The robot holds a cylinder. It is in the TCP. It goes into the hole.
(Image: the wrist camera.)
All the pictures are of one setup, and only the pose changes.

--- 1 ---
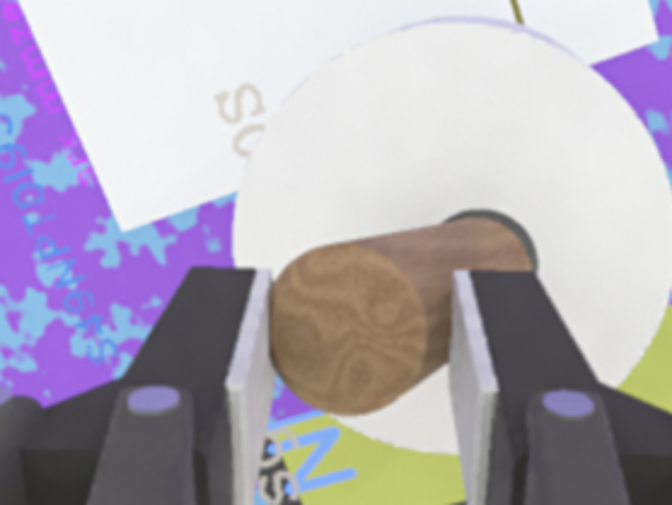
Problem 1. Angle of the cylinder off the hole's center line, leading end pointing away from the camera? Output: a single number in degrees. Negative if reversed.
9

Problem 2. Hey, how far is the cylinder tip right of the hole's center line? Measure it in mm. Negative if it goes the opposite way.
-0.2

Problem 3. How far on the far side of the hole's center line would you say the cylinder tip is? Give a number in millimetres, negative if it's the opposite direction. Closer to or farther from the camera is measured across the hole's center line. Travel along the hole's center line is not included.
0.5
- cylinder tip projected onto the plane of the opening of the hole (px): x=478, y=268
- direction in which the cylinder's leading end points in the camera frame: [0.32, -0.14, 0.94]

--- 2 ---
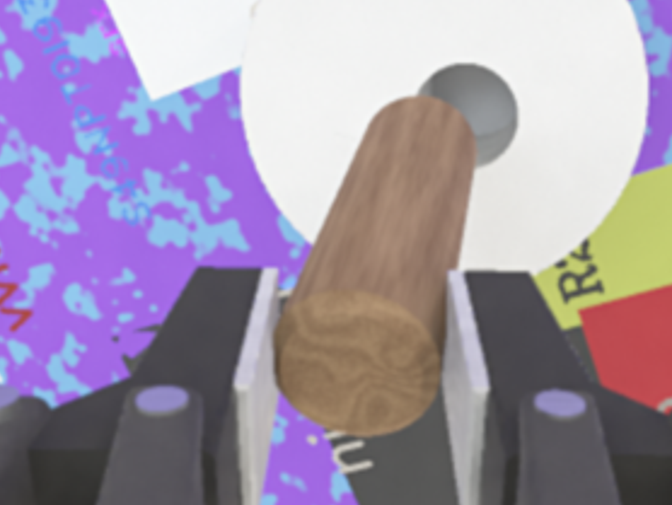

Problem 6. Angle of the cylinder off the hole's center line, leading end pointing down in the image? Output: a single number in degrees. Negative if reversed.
-7

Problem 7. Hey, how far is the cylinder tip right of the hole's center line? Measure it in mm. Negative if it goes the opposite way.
-5.4

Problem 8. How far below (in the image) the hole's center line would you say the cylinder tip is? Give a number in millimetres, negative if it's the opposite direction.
-0.4
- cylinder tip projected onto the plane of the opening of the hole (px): x=439, y=114
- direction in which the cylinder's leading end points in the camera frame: [0.15, -0.51, 0.85]

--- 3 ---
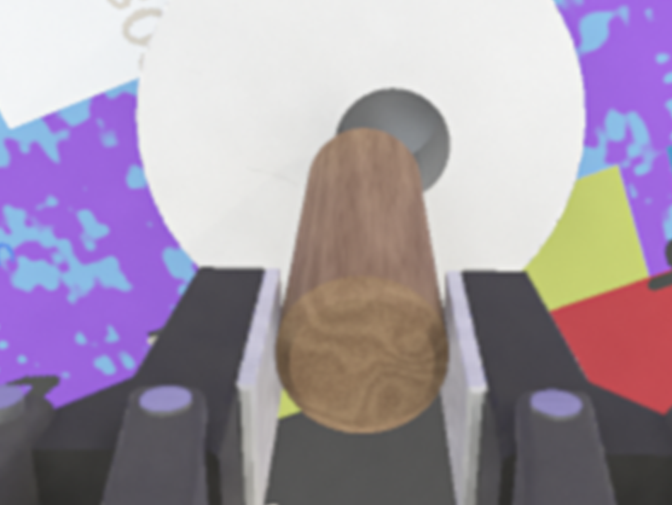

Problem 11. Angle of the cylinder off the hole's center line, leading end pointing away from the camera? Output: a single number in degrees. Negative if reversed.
0

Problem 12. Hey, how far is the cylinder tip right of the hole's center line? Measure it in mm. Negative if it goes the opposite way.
-5.7

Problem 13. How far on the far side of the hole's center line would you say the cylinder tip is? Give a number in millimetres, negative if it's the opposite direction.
4.6
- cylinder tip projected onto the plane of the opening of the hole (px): x=364, y=170
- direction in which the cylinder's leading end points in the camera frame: [-0.01, -0.42, 0.91]

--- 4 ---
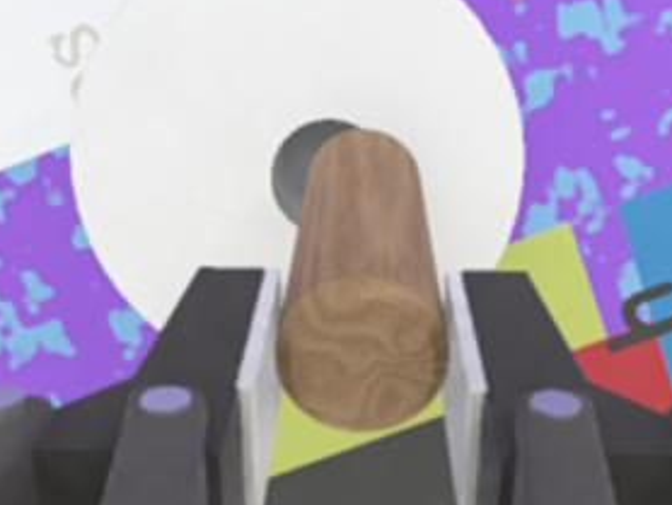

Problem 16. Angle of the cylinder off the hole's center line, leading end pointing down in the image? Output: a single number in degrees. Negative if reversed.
-8

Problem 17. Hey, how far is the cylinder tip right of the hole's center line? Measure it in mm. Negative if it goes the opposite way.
6.6

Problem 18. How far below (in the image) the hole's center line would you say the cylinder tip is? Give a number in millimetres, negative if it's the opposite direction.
0.2
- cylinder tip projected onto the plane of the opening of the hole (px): x=364, y=179
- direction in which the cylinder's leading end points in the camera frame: [-0.01, -0.42, 0.91]

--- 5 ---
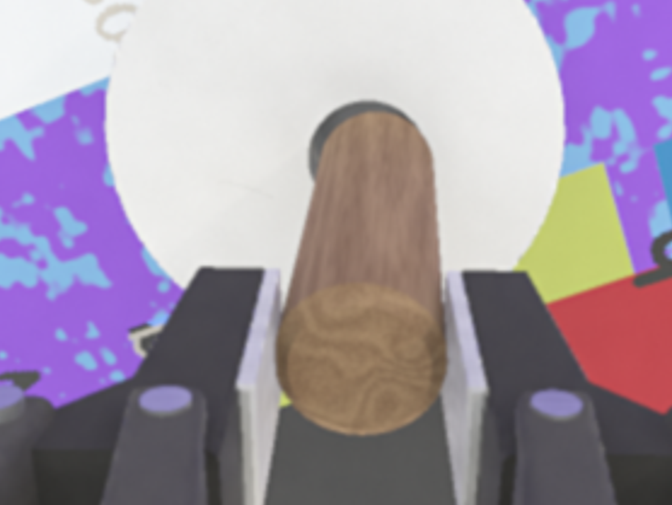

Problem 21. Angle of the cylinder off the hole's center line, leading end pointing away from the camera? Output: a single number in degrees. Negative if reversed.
0

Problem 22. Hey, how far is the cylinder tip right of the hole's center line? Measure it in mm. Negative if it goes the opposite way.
1.9

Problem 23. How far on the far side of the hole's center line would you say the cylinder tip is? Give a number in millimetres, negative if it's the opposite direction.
0.2
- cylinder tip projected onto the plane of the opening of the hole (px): x=377, y=160
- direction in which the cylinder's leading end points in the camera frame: [0.03, -0.47, 0.88]

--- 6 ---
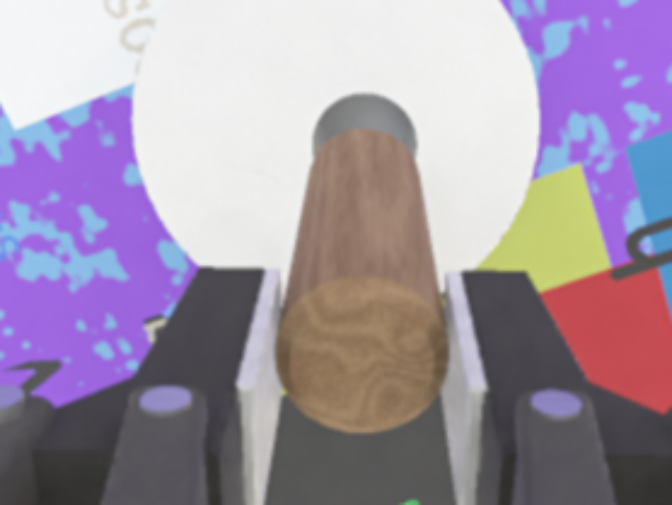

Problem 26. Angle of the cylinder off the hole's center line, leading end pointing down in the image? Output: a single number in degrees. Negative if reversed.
0

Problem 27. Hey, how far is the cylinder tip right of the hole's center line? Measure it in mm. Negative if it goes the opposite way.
0.0

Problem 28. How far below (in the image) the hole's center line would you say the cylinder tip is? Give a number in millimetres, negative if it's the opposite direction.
0.0
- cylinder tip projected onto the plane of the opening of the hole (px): x=364, y=146
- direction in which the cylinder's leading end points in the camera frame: [-0.01, -0.42, 0.91]

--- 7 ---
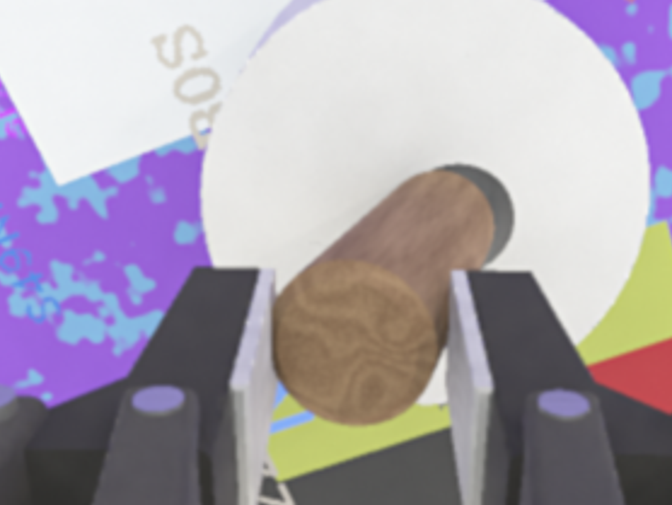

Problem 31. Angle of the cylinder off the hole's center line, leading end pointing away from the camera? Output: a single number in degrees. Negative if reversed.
10

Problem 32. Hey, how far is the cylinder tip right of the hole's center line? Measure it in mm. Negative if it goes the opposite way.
-3.4

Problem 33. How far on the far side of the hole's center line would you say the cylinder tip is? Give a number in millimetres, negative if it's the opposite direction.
-1.0
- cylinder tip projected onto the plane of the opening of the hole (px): x=438, y=219
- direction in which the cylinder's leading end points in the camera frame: [0.20, -0.29, 0.93]
